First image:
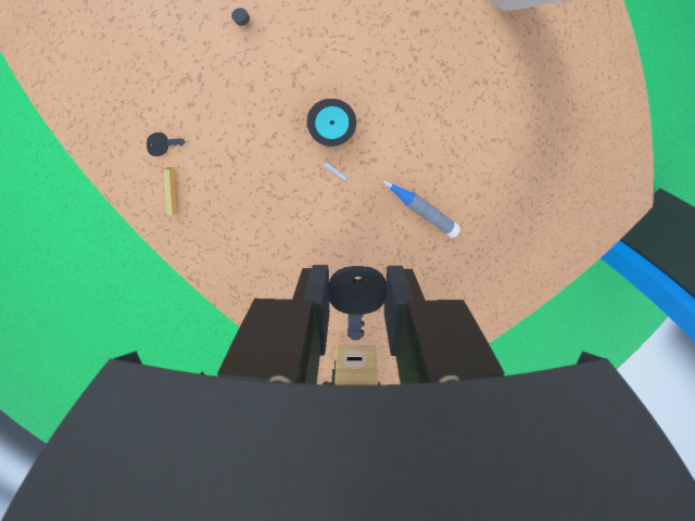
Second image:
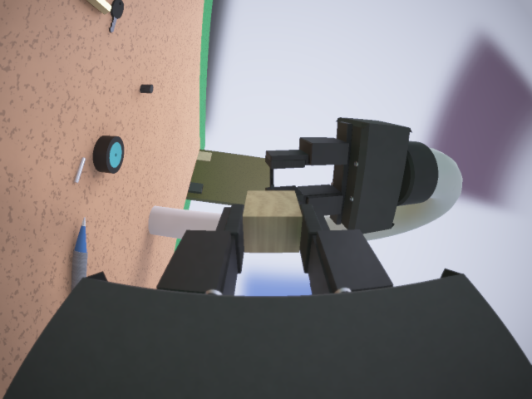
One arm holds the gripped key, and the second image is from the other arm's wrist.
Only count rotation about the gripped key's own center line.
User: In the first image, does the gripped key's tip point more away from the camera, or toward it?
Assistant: Away
